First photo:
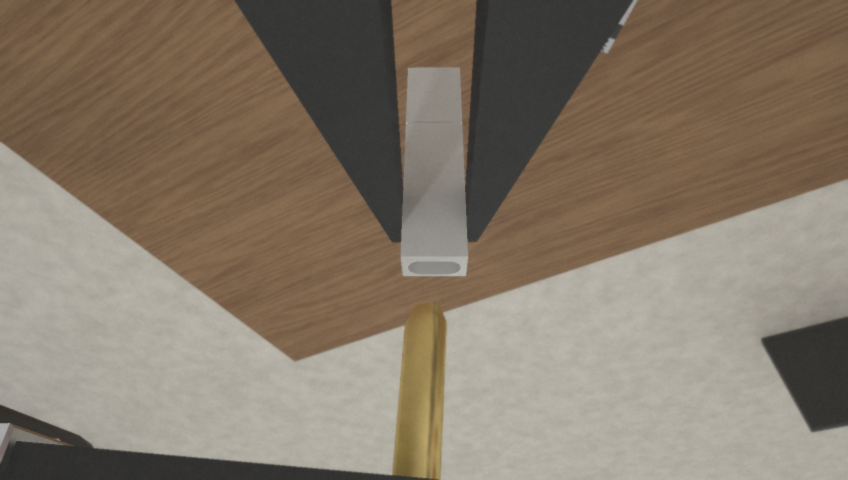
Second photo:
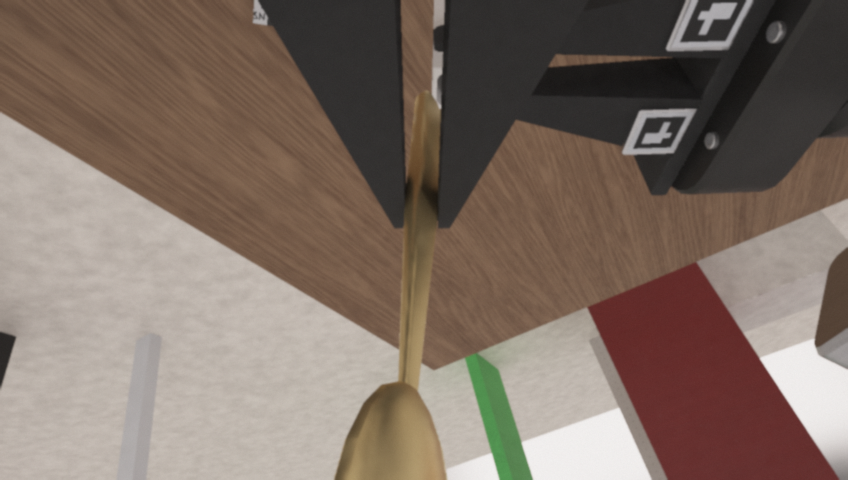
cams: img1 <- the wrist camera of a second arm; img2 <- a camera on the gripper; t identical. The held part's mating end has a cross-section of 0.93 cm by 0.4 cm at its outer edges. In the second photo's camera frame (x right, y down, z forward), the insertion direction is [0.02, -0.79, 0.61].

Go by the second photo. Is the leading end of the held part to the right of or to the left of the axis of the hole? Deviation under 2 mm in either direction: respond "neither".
Left
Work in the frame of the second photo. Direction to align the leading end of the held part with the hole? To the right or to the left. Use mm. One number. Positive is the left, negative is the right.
-4
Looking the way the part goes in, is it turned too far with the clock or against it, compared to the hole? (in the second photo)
Against it
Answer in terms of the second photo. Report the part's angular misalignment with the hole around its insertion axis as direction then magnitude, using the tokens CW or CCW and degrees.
CCW 32
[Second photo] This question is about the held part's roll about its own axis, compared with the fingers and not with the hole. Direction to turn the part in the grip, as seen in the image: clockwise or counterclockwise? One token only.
clockwise
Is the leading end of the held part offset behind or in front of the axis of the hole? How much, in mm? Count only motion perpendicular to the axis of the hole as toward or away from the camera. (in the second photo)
In front, 2 mm
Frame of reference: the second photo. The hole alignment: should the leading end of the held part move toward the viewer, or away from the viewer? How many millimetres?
Away, 2 mm
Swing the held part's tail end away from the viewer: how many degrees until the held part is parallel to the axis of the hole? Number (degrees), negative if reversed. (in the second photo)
+3
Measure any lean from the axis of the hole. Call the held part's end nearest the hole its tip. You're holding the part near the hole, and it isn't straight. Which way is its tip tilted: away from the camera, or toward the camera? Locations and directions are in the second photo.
away
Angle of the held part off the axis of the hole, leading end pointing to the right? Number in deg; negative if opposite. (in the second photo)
+1
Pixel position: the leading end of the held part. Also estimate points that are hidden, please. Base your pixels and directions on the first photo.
[426, 305]
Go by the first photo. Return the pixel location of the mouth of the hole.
[434, 267]
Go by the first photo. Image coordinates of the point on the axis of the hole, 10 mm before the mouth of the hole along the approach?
[434, 314]
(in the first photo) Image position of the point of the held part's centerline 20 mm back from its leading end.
[420, 407]
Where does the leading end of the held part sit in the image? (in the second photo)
[429, 99]
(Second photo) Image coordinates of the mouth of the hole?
[446, 90]
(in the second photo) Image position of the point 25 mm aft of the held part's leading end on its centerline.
[424, 162]
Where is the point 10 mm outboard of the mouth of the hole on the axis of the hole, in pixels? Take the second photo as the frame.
[446, 113]
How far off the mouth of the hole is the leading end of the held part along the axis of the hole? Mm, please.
6 mm
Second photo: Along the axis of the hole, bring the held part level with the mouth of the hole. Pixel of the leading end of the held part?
[430, 84]
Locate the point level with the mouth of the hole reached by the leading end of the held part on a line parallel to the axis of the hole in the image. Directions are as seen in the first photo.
[427, 278]
